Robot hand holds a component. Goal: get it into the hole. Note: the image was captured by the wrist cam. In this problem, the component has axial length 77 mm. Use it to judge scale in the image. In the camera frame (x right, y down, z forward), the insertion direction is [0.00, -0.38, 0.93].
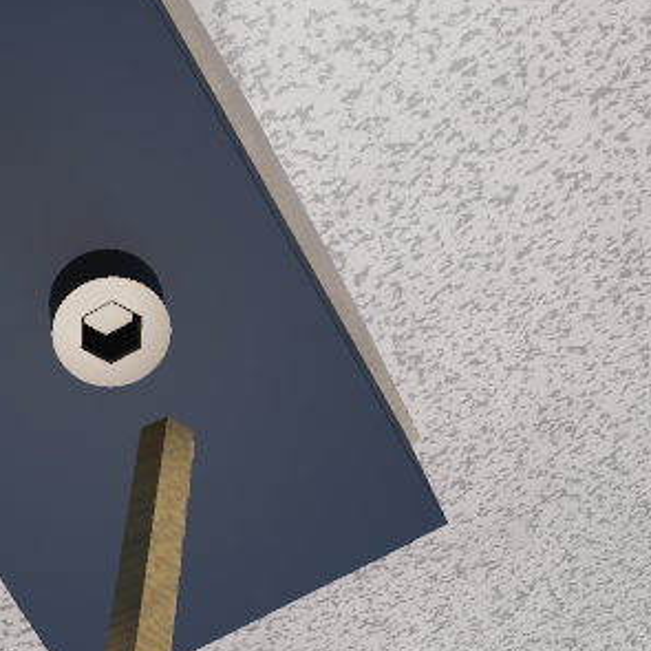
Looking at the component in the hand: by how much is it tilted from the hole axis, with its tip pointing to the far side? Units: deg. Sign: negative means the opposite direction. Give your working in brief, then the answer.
If it were straight, the component would be seen about 26° from end-on
It's seen about 29° from end-on
Its rear end leans 29 - 26 = 3° to the far side, so its tip points to the near side
Answer: -3
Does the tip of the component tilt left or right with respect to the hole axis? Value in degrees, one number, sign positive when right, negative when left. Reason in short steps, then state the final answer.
Tip at (167, 440)
20 mm back along its center line: (149, 573)
If it were straight, that would be at (193, 558)
The difference has a component of 46.3 px left
At about 13.65 px/mm, that's 46.3 / 13.65 = 3.4 mm
Its rear end leans asin(3.4 / 20) = 10° that way, so its tip points right
Answer: +10
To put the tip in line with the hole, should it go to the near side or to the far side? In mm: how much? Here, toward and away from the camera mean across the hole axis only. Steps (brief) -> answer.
Tip at (167, 440), hole at (111, 332)
Gap along the axis ≈ 8.1 mm
Pushed straight in, it lands at (158, 400)
Its miss has a component of 75.5 px to the far side
Scale that way ≈ 10.71 px/mm
Offset = 75.5 / 10.71 = 7.0 mm
Answer: 7.0 mm to the near side
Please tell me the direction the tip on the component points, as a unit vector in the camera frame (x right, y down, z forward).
[0.16, -0.44, 0.89]
